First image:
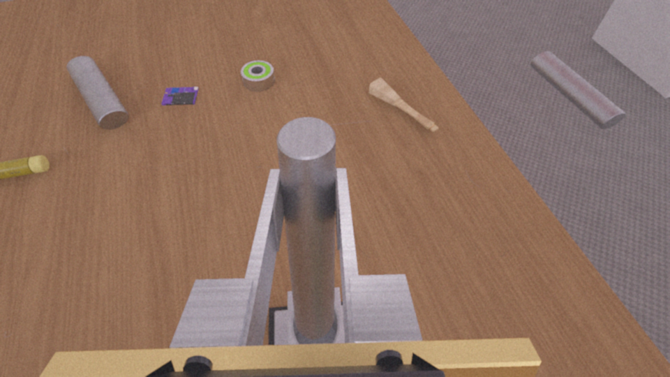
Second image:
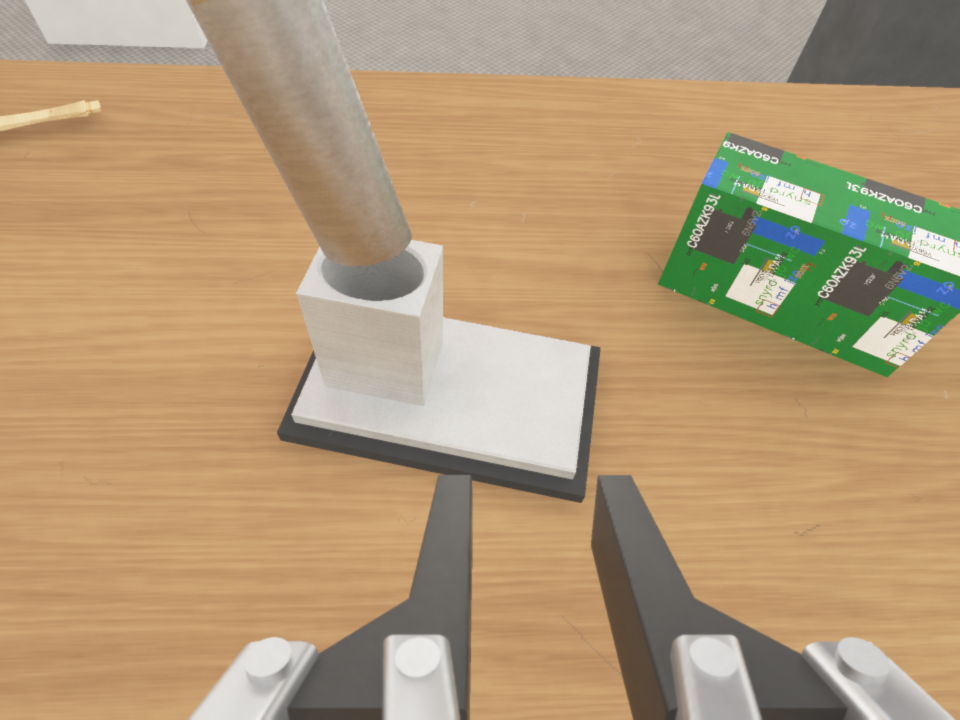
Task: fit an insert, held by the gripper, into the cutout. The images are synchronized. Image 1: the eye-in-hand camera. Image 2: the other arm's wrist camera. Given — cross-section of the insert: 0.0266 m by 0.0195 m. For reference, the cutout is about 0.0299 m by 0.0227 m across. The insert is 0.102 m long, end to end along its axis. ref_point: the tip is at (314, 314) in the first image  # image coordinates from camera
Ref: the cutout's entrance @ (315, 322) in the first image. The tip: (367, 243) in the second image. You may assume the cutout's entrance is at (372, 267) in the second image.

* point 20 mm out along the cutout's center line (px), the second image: (364, 214)
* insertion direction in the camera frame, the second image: [-0.05, 0.57, 0.82]
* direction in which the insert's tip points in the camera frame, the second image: [0.21, 0.61, 0.76]
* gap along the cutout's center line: 9.6 mm
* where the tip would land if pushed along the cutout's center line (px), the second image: (370, 267)
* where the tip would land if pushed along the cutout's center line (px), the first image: (315, 321)
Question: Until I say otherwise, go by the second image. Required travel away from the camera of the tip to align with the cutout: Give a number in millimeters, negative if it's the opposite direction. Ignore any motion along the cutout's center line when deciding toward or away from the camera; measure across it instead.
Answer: -0.2
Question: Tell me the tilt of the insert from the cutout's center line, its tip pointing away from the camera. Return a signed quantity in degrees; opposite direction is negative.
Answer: -7
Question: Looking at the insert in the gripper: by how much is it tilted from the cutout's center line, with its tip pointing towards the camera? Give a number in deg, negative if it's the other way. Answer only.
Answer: 7
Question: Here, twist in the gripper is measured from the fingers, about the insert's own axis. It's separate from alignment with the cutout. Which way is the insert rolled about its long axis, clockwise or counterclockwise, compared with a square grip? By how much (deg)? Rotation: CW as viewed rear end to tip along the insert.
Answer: 0°
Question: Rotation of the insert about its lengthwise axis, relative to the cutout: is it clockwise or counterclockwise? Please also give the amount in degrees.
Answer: clockwise, 3°
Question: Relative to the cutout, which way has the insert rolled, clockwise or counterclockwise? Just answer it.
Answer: clockwise
